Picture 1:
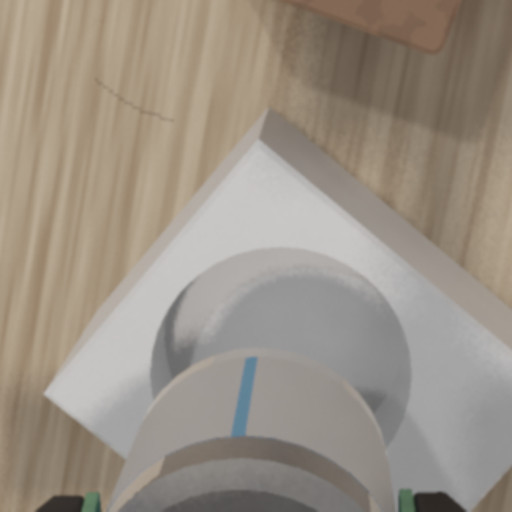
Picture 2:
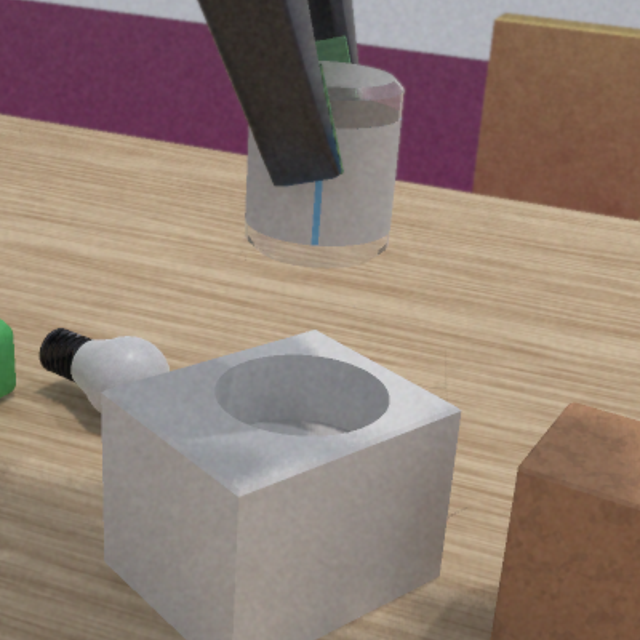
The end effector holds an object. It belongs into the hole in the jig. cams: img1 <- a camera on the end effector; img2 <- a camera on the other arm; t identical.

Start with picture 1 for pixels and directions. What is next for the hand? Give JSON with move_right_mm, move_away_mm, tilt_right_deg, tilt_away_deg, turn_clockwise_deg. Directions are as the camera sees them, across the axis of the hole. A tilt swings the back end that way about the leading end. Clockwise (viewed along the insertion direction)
{"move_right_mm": 1.6, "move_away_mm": 0.5, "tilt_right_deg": 0, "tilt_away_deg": 0, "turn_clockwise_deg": 0}
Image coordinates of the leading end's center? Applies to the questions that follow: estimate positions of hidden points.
(260, 465)
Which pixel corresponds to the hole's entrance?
(280, 375)
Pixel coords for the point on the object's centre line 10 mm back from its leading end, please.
(256, 502)
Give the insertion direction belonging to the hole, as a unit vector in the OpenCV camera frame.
[0.01, -0.13, 0.99]
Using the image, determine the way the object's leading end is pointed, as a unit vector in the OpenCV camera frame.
[0.01, -0.12, 0.99]
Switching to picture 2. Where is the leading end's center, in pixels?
(316, 245)
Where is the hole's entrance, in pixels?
(302, 392)
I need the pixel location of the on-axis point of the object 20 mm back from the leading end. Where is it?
(322, 152)
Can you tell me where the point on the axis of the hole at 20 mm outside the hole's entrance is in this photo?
(307, 309)
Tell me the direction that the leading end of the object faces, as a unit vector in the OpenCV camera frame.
[-0.07, 0.91, 0.41]
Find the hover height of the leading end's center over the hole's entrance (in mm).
34.0
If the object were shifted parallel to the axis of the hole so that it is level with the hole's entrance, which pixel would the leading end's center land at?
(306, 389)
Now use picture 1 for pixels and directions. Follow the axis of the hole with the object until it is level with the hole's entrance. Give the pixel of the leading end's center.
(270, 371)
